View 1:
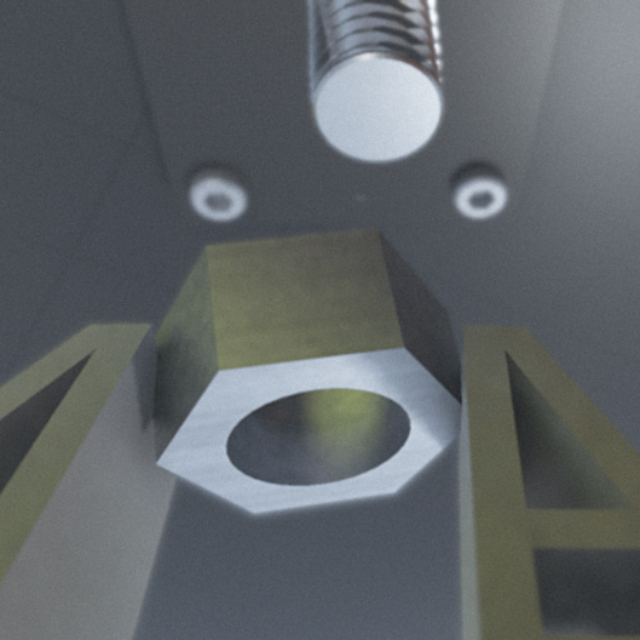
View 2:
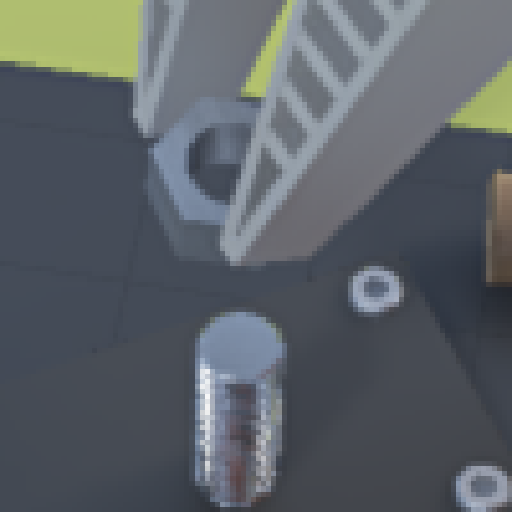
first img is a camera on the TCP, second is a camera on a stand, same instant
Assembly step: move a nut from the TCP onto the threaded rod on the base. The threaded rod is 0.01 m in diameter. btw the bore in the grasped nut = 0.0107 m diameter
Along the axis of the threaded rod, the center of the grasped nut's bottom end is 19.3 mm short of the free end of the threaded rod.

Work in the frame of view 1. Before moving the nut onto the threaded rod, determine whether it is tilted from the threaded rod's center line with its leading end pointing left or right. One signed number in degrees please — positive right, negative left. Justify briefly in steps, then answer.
Leading end at [301, 324]
10 mm back along its center line: [323, 463]
If it were straight, that would be at [302, 466]
The difference has a component of 21.7 px right
At about 17.71 px/mm, that's 21.7 / 17.71 = 1.2 mm
Its back end leans asin(1.2 / 10) = 7° that way, so its leading end points left
Answer: -7
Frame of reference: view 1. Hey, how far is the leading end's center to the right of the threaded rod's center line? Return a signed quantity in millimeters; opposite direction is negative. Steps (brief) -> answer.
Leading end at [301, 324], threaded rod at [378, 112]
Gap along the axis ≈ 19.3 mm
Pushed straight on, it lands at [299, 108]
Its miss has a component of 78.9 px left
Scale that way ≈ 13.78 px/mm
Offset = 78.9 / 13.78 = 5.7 mm
Answer: -5.7
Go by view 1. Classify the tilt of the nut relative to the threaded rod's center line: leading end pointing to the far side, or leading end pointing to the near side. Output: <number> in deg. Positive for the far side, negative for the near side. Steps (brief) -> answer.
If it were straight, the nut would be seen about 53° from end-on
It's seen about 52° from end-on
Its back end leans 53 - 52 = 1° to the near side, so its leading end points to the far side
Answer: 1
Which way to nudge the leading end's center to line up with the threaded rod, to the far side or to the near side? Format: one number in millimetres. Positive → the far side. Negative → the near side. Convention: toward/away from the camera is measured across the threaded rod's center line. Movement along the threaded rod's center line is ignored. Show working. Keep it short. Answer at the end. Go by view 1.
View 1: leading end at [301, 324], threaded rod at [378, 112]
View 2: leading end at [227, 203], threaded rod at [240, 345]
Let g be the gap along the axis, d the offset away from view 1's camera, and s the offset to the right in view 1
s ≈ -5.7 mm
In view 1 it looks 11.9 mm out along the axis: 0.65 g + 0.76 d + 0.05 s = 11.9
In view 2 it looks 15.7 mm out along the axis: 0.59 g - 0.35 d - 0.73 s = 15.7
Solving: g = 19.3 mm, d = -0.5 mm
Answer: 0.5
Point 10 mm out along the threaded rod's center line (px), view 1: [385, 215]
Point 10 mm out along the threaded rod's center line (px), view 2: [242, 292]
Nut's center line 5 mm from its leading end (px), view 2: [231, 179]
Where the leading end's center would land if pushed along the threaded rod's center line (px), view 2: [224, 306]
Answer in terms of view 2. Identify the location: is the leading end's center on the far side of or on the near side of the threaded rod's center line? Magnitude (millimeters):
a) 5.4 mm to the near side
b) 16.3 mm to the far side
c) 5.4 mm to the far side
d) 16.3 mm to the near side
c
